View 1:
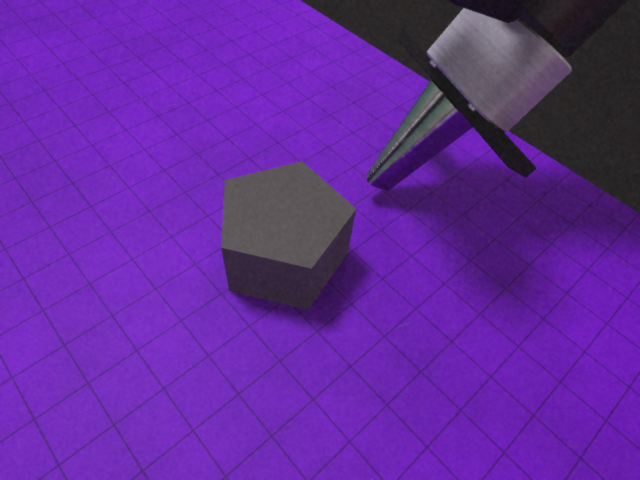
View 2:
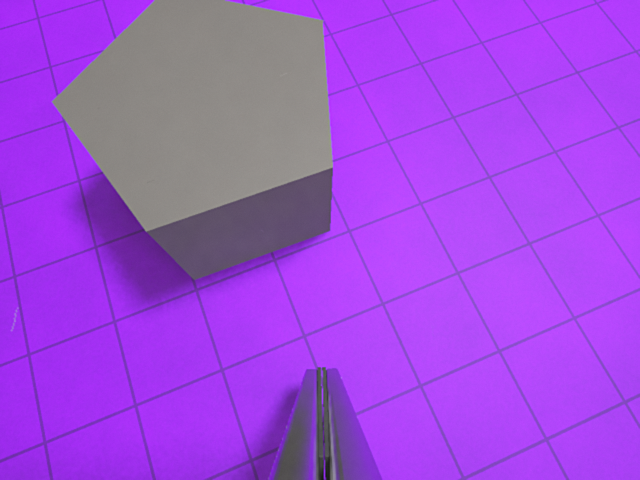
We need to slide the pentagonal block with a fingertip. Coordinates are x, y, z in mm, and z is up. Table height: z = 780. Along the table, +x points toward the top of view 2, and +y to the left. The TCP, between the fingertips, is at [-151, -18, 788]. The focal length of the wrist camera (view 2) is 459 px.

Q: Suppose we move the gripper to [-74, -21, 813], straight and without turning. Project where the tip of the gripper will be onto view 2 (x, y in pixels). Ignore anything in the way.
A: [336, 29]

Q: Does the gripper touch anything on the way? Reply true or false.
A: true

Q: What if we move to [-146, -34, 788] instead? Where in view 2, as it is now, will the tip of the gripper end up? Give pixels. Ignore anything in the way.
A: [395, 373]

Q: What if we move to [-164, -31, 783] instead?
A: [382, 462]
